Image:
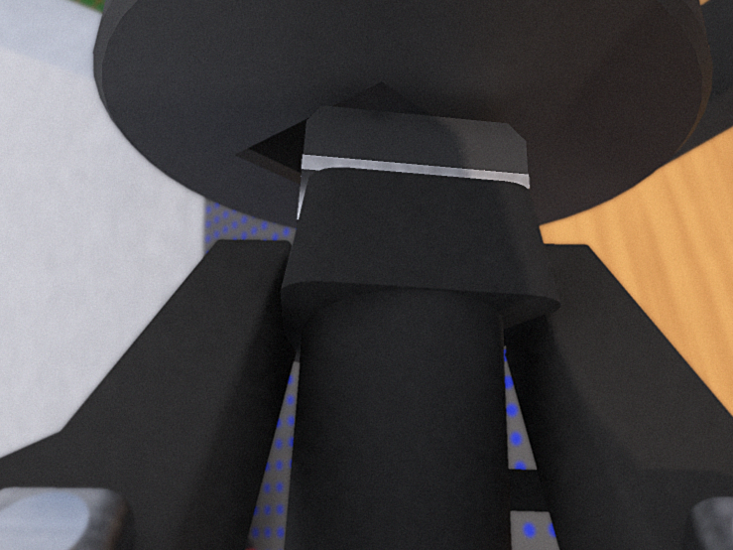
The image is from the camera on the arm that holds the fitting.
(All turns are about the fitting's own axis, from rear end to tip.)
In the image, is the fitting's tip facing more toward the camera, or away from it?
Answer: away
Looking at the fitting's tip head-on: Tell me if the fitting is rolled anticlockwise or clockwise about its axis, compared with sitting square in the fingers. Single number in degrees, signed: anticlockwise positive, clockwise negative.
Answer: +7
